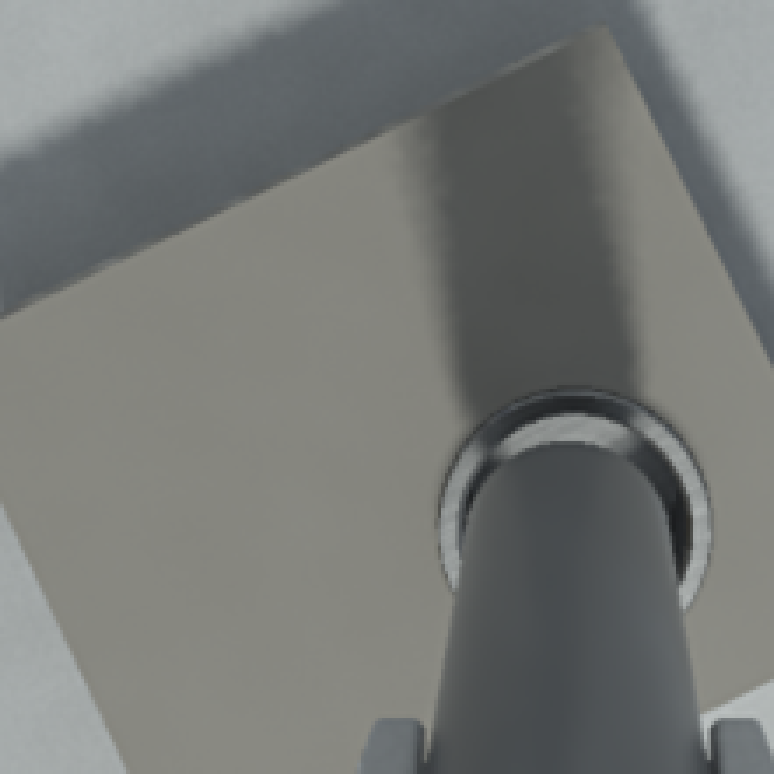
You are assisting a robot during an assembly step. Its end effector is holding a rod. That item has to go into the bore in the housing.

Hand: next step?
Shift the rod 0.36 cm away from the camera. Then guide it straight in.
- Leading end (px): x=567, y=542
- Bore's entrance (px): x=575, y=530
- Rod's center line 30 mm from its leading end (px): x=567, y=727
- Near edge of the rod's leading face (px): x=567, y=440
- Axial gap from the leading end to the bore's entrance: 1.10 cm
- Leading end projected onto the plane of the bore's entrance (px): x=567, y=497
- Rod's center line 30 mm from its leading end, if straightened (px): x=566, y=718
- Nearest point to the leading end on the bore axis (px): x=575, y=579
